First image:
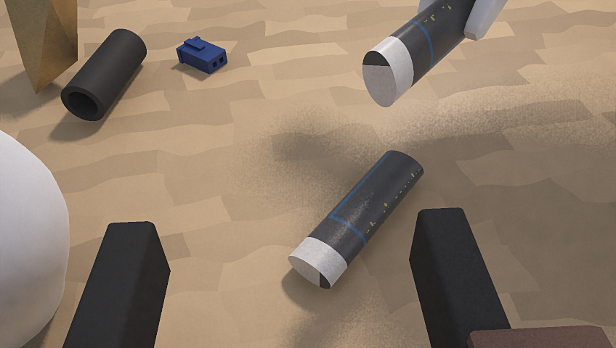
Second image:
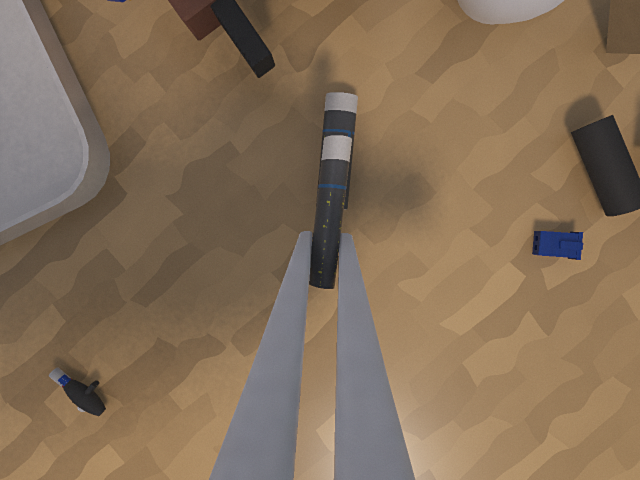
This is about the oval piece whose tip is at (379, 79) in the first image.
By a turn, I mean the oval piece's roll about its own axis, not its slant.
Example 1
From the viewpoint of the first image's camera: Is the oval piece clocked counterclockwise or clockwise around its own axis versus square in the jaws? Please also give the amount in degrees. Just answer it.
Counterclockwise, 18 degrees
